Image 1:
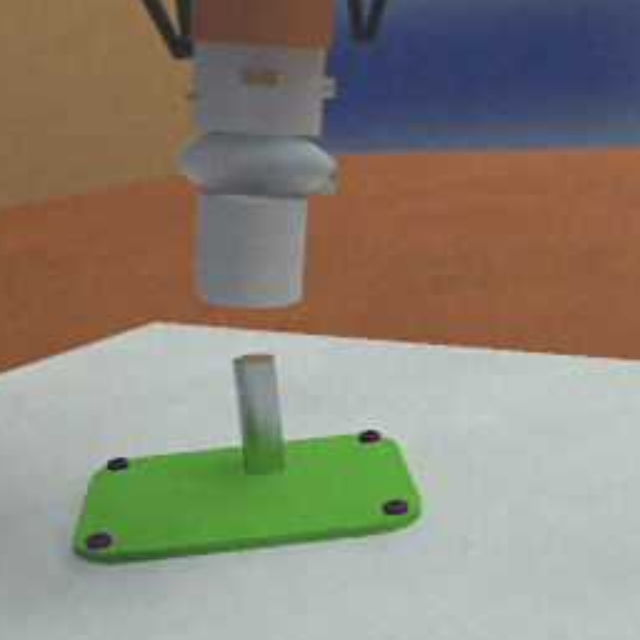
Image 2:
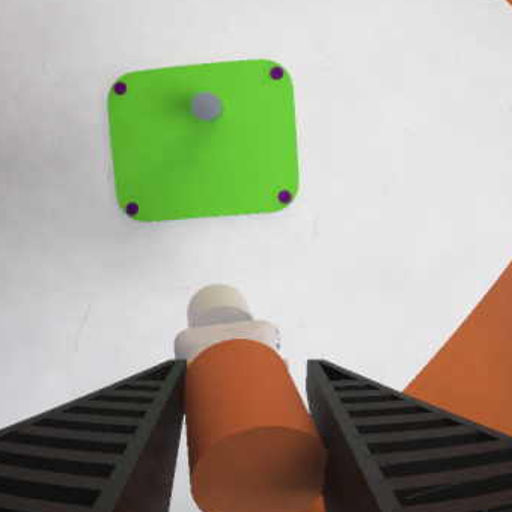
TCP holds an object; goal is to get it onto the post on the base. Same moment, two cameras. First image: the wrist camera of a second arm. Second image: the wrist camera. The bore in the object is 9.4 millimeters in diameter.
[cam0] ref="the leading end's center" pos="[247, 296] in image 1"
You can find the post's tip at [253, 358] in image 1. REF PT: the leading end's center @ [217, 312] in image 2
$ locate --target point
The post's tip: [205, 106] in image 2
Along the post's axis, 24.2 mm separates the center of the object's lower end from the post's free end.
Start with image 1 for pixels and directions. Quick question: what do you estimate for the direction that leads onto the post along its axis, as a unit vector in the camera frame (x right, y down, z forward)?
[0.09, 0.96, 0.28]

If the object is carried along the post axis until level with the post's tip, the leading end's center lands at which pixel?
[263, 441]

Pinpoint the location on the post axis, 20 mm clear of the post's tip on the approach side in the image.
[243, 263]

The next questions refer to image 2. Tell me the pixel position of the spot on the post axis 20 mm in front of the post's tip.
[199, 102]

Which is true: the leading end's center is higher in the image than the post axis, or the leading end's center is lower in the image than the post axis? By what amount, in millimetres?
Lower, 55.6 mm

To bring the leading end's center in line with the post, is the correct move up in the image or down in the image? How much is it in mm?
Up, 55.6 mm

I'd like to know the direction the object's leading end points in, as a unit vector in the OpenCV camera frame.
[-0.15, -0.27, 0.95]

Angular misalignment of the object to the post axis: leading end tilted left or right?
Left

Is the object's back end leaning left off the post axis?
No

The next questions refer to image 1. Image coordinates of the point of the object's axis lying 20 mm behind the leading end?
[253, 168]

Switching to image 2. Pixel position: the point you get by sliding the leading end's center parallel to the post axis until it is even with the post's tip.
[222, 283]
